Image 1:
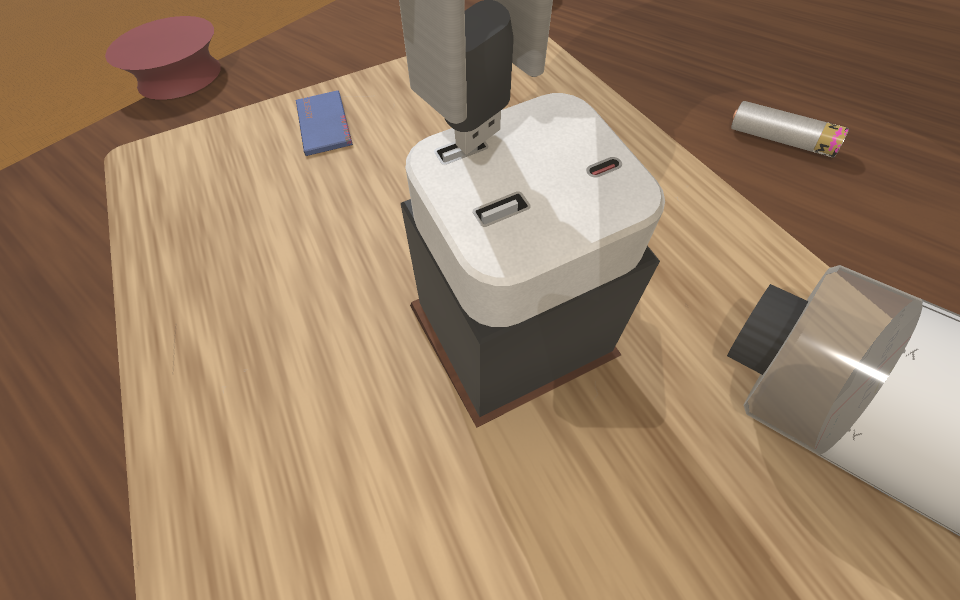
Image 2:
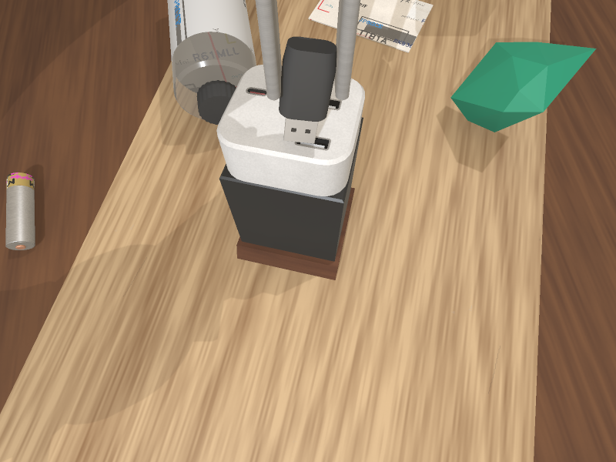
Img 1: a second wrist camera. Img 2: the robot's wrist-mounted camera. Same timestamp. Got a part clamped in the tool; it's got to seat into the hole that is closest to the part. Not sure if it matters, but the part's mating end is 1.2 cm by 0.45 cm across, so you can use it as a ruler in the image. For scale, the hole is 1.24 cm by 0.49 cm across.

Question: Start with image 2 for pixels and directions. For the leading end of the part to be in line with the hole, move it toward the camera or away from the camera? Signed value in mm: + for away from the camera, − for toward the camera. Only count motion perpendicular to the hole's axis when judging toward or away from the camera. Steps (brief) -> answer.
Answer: Image 2: leading end at [299, 138], hole at [312, 141]
Image 1: leading end at [478, 137], hole at [461, 148]
Let g be the gap along the axis, d the offset away from image 2's camera, and s the offset to the right in image 2
s ≈ -5.4 mm
In image 2 it looks 1.1 mm out along the axis: 0.68 g + 0.73 d + 0.02 s = 1.1
In image 1 it looks 2.9 mm out along the axis: 0.71 g - 0.55 d - 0.44 s = 2.9
Solving: g = 1.2 mm, d = 0.6 mm
=> -0.6
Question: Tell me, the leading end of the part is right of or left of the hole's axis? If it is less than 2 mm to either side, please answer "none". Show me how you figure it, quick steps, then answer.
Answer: Leading end at [299, 138], hole at [312, 141]
Gap along the axis ≈ 1.2 mm
Pushed straight in, it lands at [299, 140]
Its miss has a component of 13.7 px left
Scale that way ≈ 2.54 px/mm
Offset = 13.7 / 2.54 = 5.4 mm
=> Left
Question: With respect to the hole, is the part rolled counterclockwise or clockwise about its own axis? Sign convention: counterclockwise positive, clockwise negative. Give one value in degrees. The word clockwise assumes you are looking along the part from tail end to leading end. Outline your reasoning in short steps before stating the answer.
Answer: Across its leading end, its midline runs from [283, 137] to [314, 140]
Matched to the hole, that would run from [284, 135] to [314, 142]
So it's rolled about 13° counterclockwise
=> 13
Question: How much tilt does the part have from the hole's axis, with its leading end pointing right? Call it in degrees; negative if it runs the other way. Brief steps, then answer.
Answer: Leading end at [299, 138]
30 mm back along its center line: [309, 65]
If it were straight, that would be at [297, 71]
The difference has a component of 12.4 px right
At about 3.13 px/mm, that's 12.4 / 3.13 = 4.0 mm
Its tail end leans asin(4.0 / 30) = 8° that way, so its leading end points left
=> -8
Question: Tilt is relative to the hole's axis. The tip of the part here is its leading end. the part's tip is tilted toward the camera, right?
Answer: yes
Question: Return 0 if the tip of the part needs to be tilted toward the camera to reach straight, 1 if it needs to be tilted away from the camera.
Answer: 1
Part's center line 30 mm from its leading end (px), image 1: [475, 50]
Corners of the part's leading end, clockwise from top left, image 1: [455, 144], [489, 119], [500, 129], [466, 155]
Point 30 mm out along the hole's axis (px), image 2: [313, 75]
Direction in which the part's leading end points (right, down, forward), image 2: [-0.13, 0.59, 0.80]
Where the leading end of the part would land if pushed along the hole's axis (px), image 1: [478, 140]
